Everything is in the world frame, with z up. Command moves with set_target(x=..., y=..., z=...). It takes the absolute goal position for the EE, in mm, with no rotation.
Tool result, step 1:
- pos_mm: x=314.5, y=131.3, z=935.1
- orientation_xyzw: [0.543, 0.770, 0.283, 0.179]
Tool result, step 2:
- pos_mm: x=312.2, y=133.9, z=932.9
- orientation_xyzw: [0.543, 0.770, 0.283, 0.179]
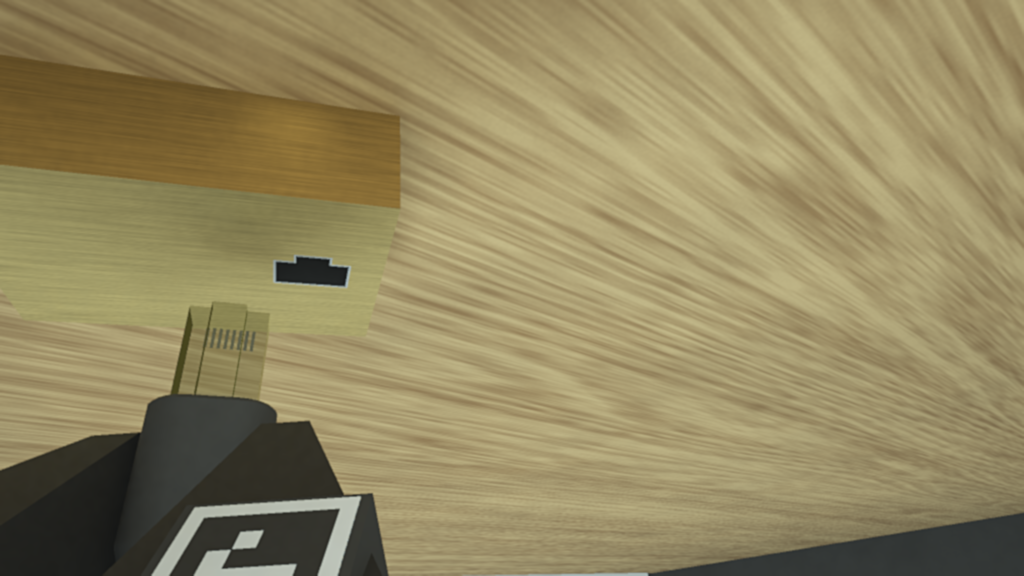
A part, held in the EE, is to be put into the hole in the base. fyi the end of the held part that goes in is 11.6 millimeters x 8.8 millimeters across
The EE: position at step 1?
x=314.5, y=131.3, z=935.1

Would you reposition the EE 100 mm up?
set_target(x=312.2, y=133.9, z=1032.9)

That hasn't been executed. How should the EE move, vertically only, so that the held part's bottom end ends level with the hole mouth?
set_target(x=312.2, y=133.9, z=922.0)
